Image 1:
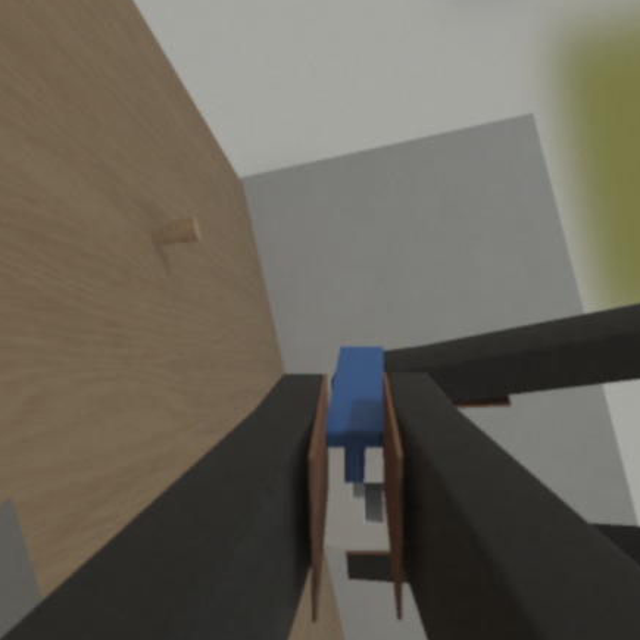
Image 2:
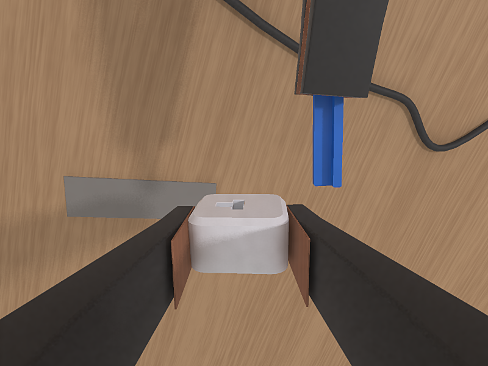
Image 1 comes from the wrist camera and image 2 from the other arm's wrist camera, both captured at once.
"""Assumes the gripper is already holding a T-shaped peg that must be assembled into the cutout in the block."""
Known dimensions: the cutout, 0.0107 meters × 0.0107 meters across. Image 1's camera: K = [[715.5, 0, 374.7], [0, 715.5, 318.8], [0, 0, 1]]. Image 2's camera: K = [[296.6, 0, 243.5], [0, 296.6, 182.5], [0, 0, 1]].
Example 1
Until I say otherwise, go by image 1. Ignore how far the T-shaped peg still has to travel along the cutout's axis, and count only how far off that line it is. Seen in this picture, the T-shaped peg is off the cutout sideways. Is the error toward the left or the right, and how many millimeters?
Toward the left, 1.3 mm
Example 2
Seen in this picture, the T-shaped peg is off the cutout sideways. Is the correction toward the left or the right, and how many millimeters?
Toward the right, 1.3 mm
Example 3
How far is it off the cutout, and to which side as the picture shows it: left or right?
1.3 mm to the left
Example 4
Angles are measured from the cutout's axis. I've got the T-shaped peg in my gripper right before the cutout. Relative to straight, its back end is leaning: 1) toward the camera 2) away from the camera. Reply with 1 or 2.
2
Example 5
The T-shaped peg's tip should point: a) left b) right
a
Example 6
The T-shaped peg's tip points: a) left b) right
b
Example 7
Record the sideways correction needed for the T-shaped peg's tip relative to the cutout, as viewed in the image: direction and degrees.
Left, 2°
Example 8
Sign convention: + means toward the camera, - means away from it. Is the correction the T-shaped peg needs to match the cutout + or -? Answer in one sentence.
The correction is -.
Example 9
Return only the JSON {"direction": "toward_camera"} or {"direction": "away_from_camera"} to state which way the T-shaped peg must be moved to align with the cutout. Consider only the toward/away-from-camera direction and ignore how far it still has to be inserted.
{"direction": "away_from_camera"}
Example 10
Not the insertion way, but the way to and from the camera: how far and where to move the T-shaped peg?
37.0 mm farther from the camera
